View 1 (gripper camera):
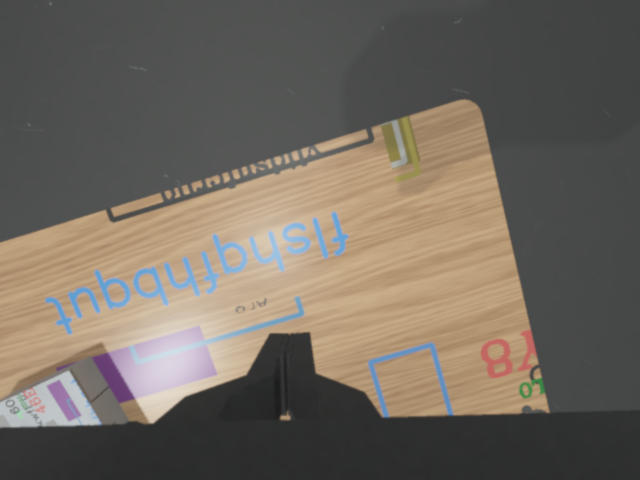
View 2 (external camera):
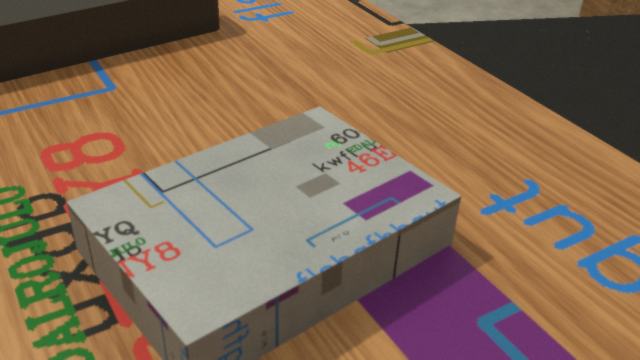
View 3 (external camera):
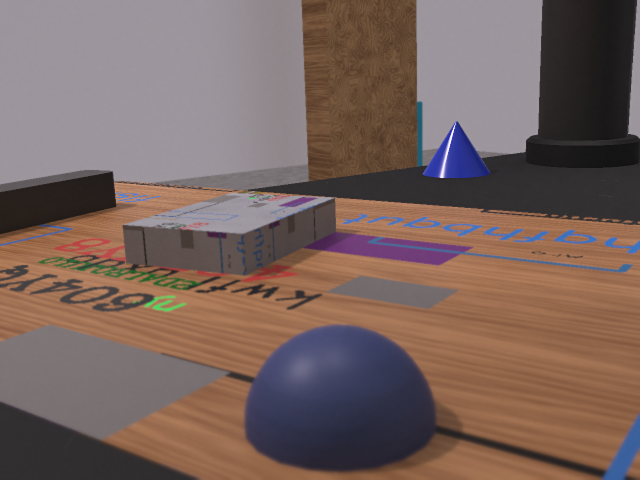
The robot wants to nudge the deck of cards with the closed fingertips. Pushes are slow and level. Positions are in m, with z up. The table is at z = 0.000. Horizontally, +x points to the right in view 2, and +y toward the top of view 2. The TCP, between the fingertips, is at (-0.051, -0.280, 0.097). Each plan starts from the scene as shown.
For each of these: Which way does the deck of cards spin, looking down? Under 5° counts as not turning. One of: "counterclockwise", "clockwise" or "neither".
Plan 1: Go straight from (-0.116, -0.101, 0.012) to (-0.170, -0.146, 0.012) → neither
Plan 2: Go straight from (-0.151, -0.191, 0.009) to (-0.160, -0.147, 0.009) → counterclockwise
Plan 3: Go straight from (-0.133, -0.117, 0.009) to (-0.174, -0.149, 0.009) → neither
